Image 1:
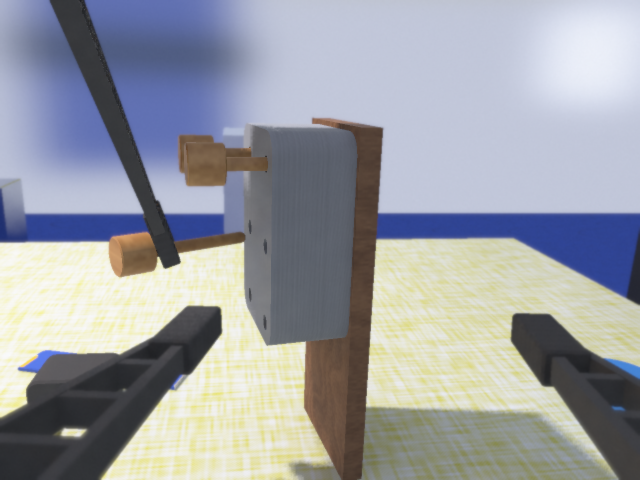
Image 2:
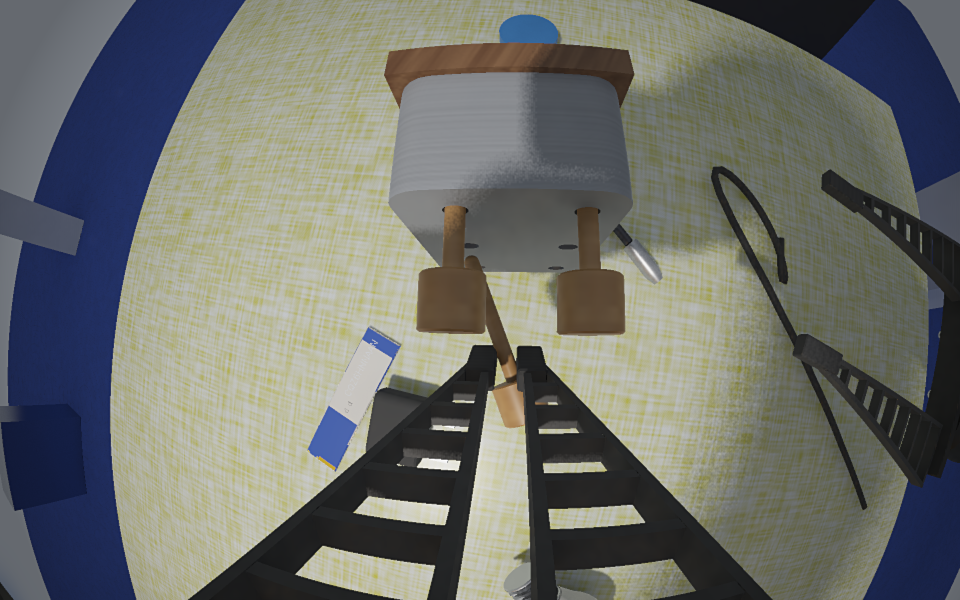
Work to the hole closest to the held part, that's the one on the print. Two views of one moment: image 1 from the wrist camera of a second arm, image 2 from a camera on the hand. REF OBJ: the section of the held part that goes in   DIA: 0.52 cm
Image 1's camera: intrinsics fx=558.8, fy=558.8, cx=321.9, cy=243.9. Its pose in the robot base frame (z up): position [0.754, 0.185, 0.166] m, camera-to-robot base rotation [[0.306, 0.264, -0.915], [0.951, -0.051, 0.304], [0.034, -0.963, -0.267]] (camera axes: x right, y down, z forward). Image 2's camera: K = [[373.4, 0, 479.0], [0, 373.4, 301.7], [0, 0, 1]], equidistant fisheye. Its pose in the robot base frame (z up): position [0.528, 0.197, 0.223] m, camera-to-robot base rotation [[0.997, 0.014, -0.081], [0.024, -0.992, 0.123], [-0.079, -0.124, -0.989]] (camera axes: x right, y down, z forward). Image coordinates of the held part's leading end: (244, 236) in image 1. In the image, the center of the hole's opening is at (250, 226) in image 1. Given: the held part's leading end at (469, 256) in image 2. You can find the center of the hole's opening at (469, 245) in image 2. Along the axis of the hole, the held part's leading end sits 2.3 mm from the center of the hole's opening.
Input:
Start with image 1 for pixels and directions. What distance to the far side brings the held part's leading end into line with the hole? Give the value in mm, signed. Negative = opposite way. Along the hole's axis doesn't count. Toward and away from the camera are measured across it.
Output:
-1.5

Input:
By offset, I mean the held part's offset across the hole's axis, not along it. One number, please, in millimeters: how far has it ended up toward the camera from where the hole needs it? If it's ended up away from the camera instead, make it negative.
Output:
-1.5 mm

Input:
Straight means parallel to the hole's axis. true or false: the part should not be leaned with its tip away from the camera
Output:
true

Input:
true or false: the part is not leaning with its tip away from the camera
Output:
false

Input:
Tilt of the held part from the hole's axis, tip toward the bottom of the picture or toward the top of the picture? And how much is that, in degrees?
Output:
up, 5 degrees

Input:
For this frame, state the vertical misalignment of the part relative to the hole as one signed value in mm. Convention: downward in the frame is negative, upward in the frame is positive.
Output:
-4.2 mm
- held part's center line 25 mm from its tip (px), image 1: (193, 244)
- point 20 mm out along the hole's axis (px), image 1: (204, 228)
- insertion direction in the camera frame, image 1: [0.95, -0.05, 0.30]
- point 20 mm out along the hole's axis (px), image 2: (467, 306)
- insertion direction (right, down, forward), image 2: [0.02, -0.99, 0.12]
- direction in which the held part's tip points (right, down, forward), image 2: [-0.34, -0.93, 0.14]
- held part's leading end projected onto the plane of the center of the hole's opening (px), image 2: (469, 249)
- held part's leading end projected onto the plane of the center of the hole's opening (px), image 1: (249, 236)
